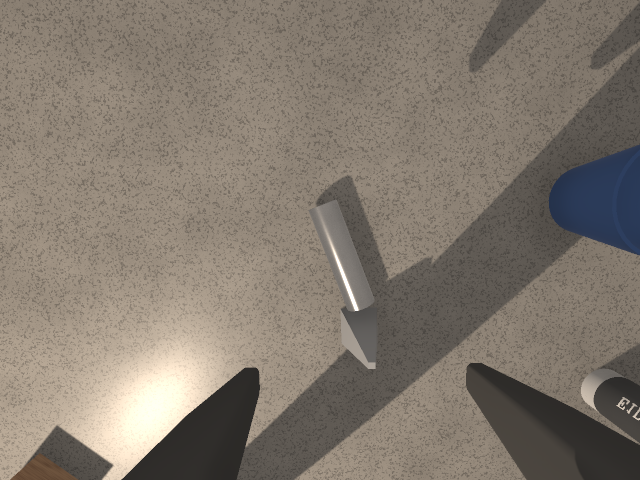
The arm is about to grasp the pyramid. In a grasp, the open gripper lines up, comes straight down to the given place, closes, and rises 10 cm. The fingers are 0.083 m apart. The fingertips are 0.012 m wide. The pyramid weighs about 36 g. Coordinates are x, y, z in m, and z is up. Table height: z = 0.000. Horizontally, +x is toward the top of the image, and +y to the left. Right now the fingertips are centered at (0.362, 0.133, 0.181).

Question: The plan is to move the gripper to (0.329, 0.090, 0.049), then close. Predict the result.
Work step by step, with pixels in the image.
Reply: Open fingertips: (341, 326) and (439, 324)
Their height above the table: 0.049 m
Way in: clear.
Between the pads: nothing. They close 0.006 m to the side of it.
Answer: The fingers miss it, and close on air.
